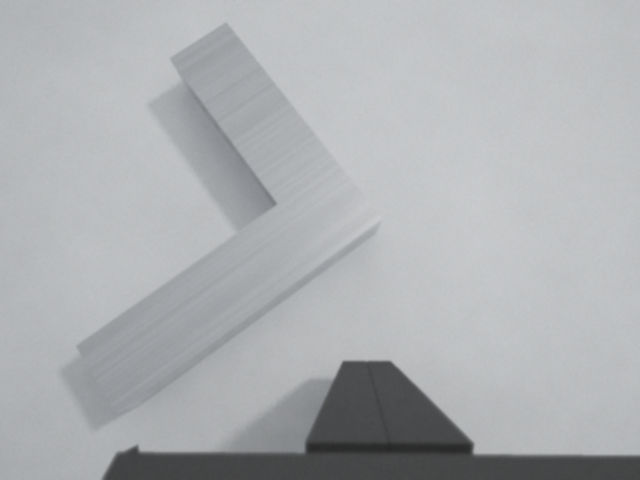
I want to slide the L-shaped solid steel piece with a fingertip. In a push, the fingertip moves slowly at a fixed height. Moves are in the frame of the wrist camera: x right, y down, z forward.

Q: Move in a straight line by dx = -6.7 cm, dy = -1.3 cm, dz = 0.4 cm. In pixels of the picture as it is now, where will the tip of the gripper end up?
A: (134, 332)

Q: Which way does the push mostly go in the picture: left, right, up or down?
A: left

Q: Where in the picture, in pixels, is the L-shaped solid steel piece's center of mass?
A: (245, 217)

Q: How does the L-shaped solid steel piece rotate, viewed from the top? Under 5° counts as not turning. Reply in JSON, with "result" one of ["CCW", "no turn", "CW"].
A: {"result": "CW"}

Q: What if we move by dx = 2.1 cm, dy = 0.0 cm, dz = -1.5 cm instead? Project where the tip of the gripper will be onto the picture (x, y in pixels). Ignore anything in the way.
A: (453, 399)

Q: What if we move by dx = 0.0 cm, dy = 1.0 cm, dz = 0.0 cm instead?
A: (365, 415)

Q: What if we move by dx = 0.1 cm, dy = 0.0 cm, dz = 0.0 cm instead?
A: (368, 381)
